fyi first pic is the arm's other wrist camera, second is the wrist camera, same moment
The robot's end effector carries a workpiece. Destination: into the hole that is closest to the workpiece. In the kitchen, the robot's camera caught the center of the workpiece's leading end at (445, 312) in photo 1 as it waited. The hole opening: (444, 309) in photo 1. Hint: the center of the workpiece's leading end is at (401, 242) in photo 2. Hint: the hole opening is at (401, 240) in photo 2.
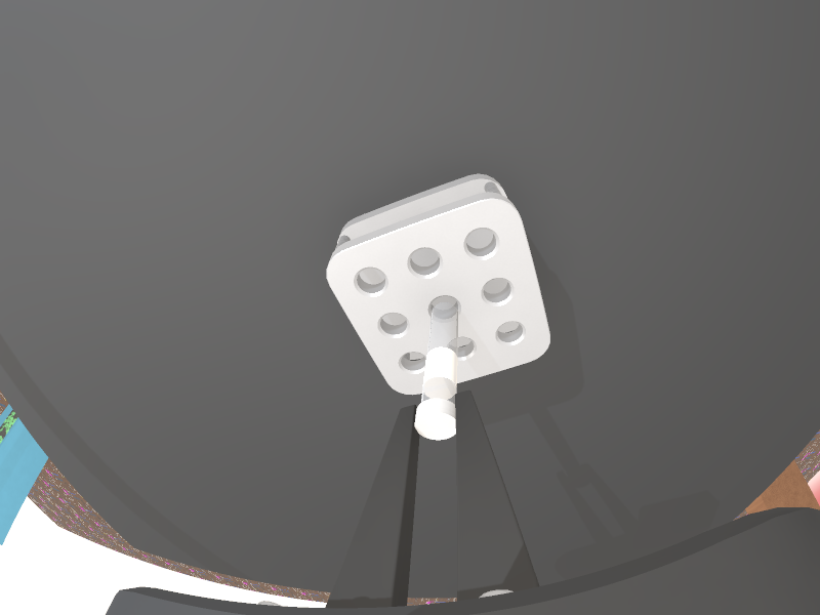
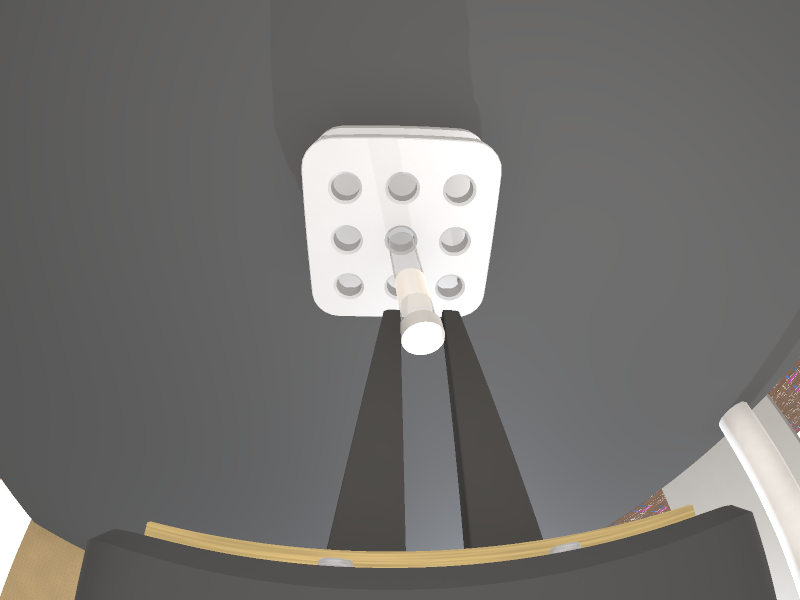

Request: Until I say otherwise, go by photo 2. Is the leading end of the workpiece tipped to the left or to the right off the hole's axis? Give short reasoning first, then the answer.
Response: Leading end at (401, 242)
50 mm back along its center line: (419, 322)
If it were straight, that would be at (405, 316)
The difference has a component of 14.5 px to the right
At about 3.47 px/mm, that's 14.5 / 3.47 = 4.2 mm
Its tail end leans asin(4.2 / 50) = 5° that way, so its leading end points to the left
Final answer: left
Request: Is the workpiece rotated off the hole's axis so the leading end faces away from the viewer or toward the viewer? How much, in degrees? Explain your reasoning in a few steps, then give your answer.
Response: If it were straight, the workpiece would be seen about 25° from end-on
It's seen about 28° from end-on
Its tail end leans 28 - 25 = 3° away from the viewer, so its leading end points toward the viewer
Final answer: toward, 3 degrees
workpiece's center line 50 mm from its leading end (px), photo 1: (438, 407)
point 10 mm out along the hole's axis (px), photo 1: (446, 324)
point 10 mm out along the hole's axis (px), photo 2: (401, 251)
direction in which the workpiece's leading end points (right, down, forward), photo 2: [-0.11, -0.59, 0.80]
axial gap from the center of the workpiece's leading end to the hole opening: 1.9 mm
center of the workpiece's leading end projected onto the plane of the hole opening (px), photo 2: (401, 240)
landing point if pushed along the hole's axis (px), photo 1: (444, 309)
